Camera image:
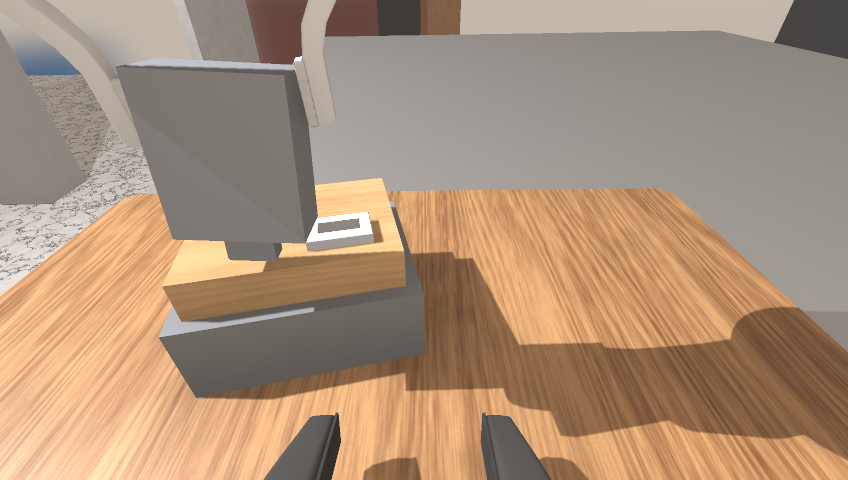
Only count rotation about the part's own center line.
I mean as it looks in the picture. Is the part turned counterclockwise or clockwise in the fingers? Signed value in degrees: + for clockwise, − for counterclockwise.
8.4
